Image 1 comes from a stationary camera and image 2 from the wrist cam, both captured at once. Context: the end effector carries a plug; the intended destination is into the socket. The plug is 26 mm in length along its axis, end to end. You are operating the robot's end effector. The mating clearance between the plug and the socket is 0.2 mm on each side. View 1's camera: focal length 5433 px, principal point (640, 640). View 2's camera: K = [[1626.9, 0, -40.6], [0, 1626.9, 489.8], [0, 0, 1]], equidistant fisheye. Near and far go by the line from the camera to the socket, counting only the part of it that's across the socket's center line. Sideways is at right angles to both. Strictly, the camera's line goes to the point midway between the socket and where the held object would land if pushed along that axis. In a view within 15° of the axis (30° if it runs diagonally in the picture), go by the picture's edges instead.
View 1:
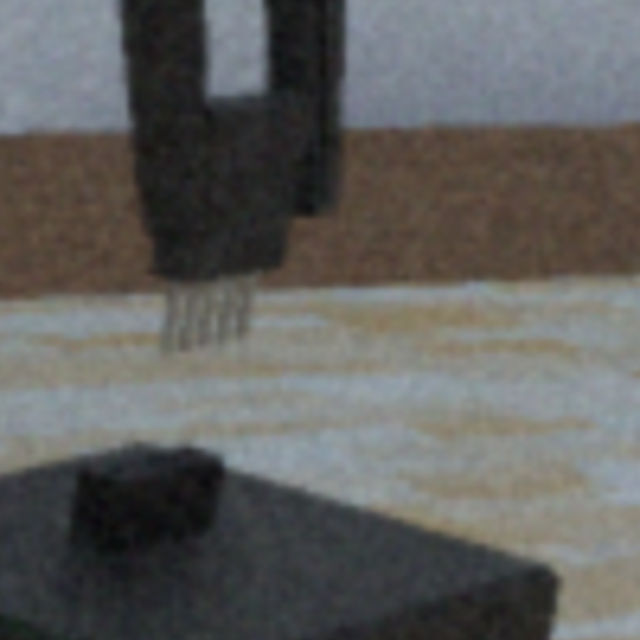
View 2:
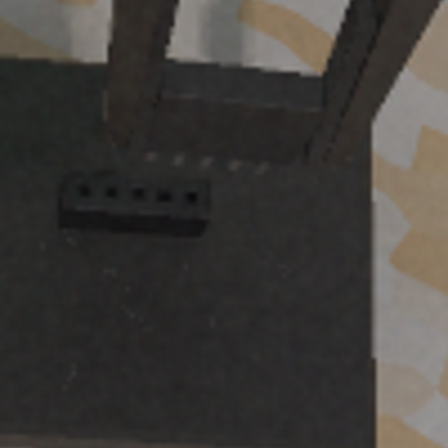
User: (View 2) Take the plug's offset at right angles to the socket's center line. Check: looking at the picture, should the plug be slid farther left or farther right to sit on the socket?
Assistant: Farther left
